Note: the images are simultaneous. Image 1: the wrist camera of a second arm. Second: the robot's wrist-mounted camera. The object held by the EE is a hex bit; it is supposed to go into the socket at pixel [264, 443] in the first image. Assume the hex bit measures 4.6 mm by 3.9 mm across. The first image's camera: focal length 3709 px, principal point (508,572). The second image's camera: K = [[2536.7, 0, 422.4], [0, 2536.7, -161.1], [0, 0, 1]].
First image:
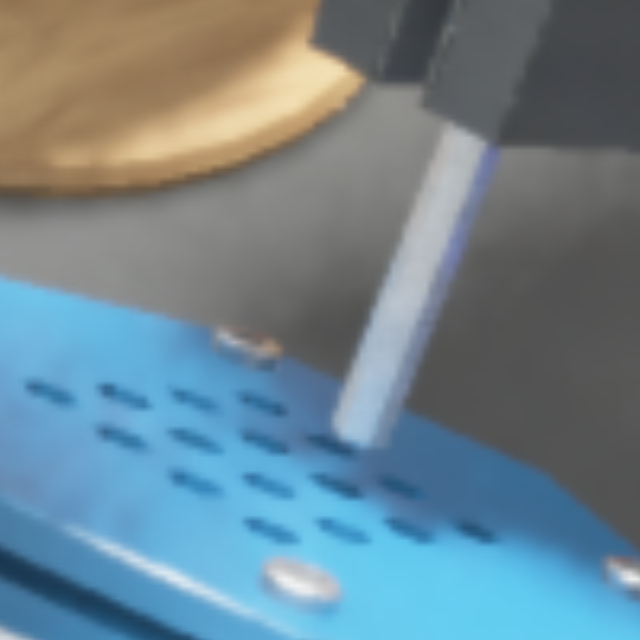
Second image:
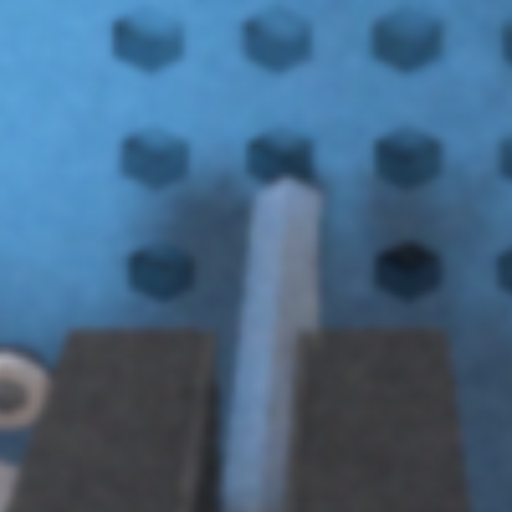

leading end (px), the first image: (357,439)
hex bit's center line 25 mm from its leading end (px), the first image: (472,140)
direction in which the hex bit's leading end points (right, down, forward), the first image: [-0.36, 0.89, 0.27]
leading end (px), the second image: (288,207)
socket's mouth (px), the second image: (407,158)
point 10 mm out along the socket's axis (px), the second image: (406,251)
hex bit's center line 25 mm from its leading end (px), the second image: (265,473)
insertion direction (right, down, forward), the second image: [0.00, -0.44, 0.90]
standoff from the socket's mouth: 4 mm
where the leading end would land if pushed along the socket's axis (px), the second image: (291,172)
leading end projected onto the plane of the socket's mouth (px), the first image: (339,483)

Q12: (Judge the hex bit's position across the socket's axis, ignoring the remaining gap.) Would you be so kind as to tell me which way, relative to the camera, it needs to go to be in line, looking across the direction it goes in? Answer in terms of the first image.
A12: Away from the camera

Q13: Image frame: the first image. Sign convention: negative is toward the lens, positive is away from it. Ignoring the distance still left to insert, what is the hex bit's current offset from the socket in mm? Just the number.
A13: -3

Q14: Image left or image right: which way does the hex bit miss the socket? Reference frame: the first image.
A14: Image right

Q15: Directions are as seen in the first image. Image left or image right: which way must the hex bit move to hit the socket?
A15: Image left

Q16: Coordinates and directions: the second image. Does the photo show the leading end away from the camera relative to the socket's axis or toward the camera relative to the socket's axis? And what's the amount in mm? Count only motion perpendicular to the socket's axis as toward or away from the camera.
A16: away, 1 mm
